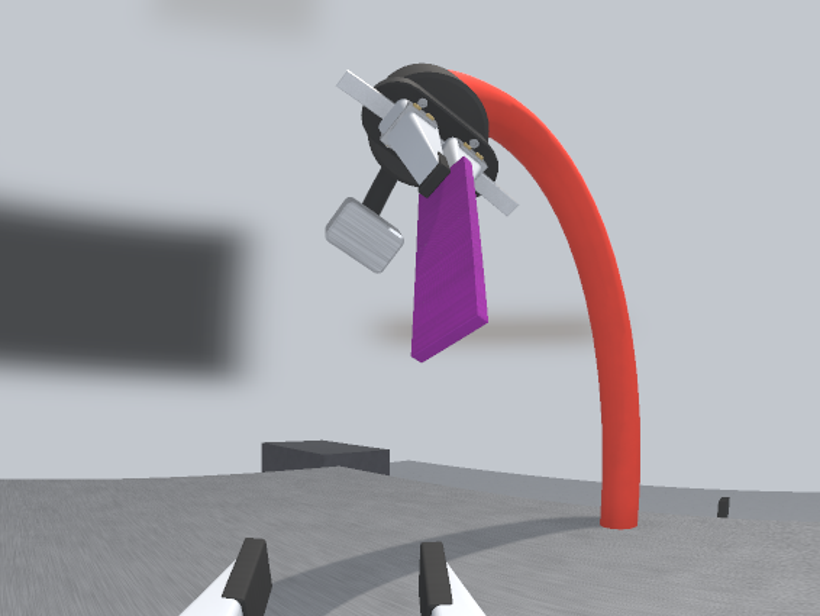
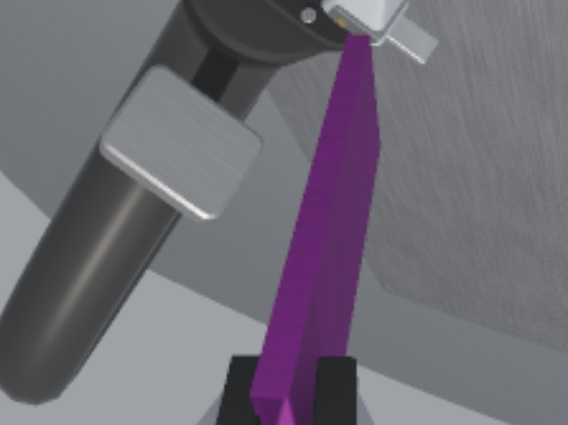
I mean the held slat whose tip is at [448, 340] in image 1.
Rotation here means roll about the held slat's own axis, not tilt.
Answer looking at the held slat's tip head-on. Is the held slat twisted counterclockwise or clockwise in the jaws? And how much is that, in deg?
Clockwise, 5 deg
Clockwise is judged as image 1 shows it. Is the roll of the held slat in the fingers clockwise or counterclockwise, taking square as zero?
Clockwise
